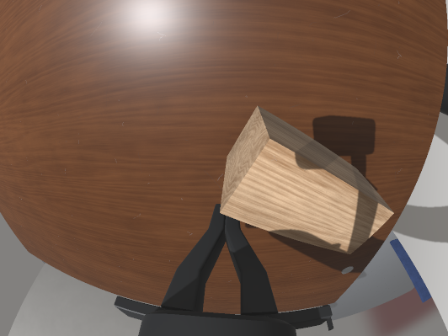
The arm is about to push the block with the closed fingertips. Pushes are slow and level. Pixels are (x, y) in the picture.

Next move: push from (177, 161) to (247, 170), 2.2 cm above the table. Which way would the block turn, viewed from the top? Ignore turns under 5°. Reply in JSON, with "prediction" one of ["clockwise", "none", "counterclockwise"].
{"prediction": "none"}
